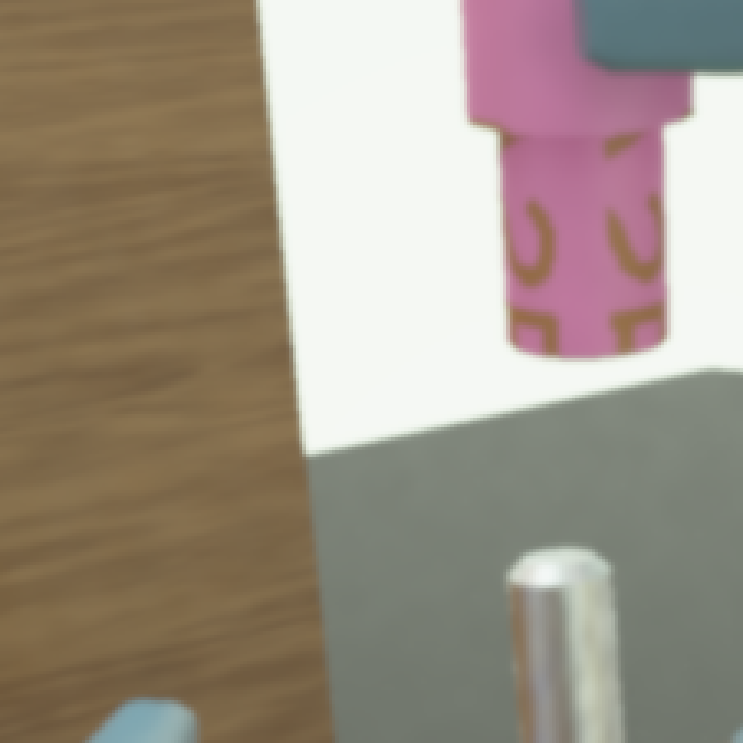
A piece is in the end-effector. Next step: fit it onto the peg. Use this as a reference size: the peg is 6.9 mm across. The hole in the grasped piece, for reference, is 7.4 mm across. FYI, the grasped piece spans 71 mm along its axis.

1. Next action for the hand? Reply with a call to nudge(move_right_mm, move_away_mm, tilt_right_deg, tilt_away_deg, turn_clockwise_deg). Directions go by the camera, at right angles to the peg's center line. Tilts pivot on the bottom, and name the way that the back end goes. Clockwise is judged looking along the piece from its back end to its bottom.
nudge(-3.0, -2.9, -2, 6, 0)
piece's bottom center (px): (588, 341)
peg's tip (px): (558, 557)
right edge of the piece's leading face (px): (670, 338)
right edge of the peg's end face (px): (594, 555)
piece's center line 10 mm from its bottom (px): (583, 189)
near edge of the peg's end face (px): (558, 565)
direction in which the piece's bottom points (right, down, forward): [0.03, 0.93, 0.37]
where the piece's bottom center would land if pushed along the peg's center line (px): (602, 545)
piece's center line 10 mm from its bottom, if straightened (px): (577, 187)
